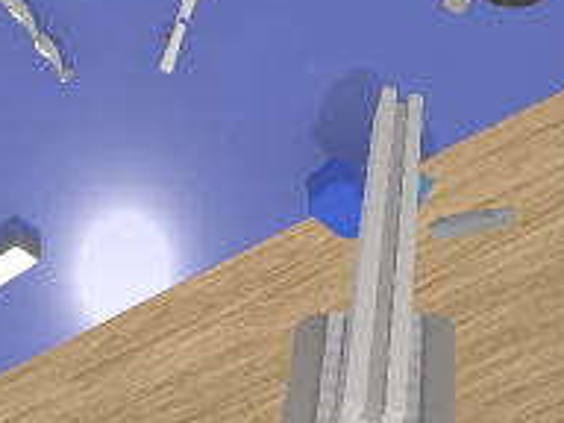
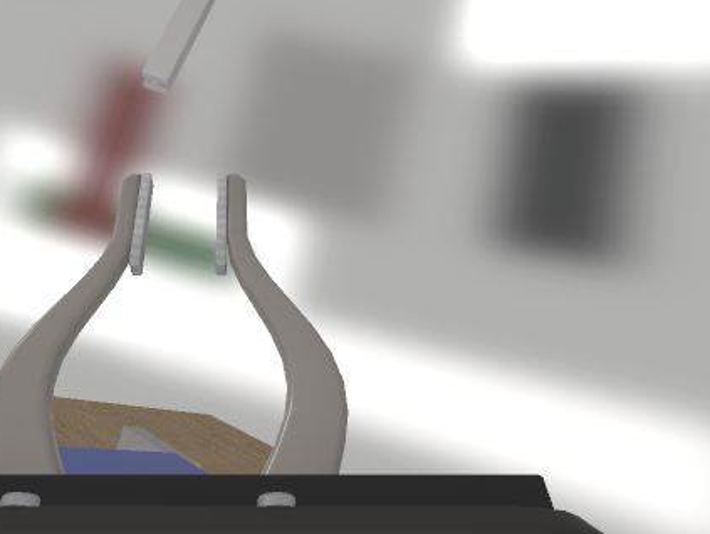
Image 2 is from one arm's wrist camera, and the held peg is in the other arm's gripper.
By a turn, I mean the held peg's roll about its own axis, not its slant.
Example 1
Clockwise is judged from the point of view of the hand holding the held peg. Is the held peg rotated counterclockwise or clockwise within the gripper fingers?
clockwise
